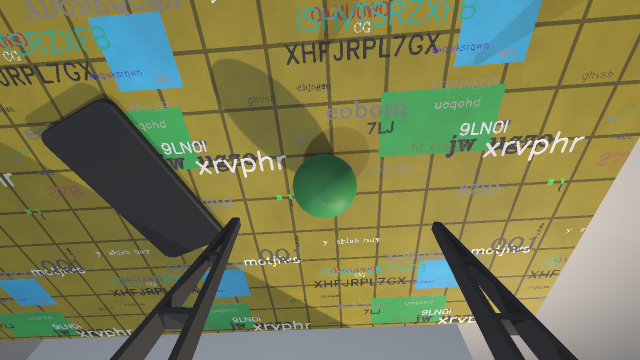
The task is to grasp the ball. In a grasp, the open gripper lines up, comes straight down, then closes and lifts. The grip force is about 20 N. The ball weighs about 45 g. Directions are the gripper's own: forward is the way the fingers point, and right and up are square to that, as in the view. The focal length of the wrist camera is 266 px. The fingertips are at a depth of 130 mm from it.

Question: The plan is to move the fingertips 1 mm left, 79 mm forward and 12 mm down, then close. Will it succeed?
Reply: No

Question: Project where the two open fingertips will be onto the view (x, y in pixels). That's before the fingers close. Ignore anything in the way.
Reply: (267, 166) and (389, 169)
